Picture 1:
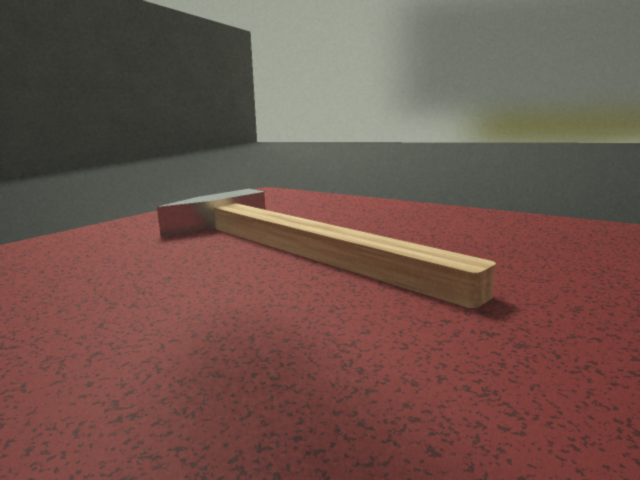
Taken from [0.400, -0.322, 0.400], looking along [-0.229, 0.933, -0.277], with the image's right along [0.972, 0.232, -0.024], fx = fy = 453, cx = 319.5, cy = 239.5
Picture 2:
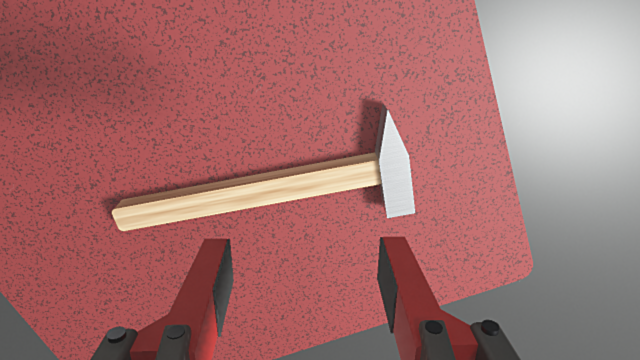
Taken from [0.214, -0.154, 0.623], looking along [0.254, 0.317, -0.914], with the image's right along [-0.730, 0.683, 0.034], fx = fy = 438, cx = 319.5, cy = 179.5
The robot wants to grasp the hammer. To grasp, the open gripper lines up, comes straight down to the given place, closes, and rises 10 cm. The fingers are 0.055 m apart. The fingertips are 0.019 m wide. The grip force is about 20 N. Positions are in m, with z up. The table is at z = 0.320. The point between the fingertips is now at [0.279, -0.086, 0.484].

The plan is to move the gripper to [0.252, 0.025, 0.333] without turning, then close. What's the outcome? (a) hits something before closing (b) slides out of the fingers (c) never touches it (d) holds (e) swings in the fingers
a

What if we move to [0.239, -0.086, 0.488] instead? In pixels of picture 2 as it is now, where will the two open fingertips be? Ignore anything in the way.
[308, 198] and [467, 197]

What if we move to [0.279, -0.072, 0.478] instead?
[261, 273] and [399, 271]
